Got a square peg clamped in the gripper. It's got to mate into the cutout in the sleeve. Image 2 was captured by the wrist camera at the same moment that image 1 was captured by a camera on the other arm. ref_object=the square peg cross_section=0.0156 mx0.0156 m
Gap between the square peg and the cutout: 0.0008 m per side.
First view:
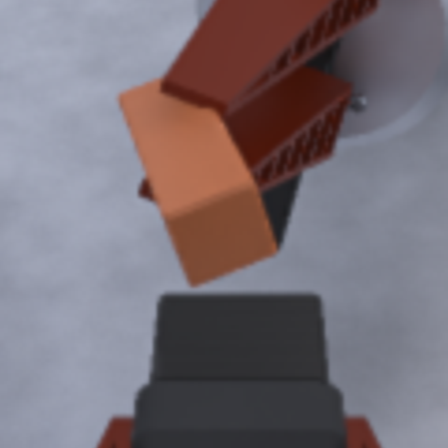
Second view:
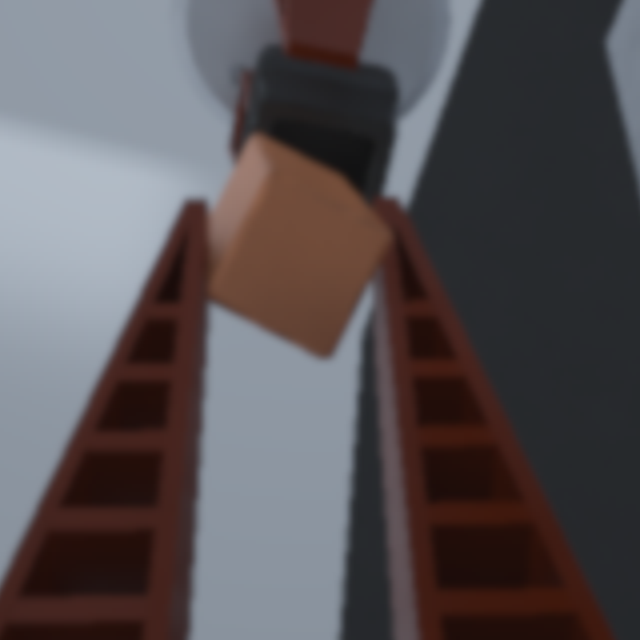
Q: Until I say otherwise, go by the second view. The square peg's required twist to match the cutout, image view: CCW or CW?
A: CCW
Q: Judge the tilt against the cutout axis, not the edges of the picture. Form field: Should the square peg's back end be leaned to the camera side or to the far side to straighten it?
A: The back end should be leaned 15° to the far side.
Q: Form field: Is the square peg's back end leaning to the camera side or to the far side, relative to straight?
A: The back end leans 15° to the camera side.
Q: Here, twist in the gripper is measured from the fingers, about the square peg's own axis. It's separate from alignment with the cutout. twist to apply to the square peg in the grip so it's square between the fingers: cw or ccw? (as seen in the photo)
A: ccw
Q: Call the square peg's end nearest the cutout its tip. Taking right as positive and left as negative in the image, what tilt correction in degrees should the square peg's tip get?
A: 5°
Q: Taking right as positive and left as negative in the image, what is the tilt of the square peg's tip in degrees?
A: -5°
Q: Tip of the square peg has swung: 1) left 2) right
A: 1
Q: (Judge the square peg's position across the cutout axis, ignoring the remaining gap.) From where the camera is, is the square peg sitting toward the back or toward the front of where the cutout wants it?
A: front
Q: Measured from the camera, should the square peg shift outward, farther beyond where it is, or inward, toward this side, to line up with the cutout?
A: Outward
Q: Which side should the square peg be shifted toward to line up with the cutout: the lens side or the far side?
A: the far side
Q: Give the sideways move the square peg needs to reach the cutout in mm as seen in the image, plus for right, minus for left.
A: +5.8 mm
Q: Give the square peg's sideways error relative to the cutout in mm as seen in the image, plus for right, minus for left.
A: -5.8 mm
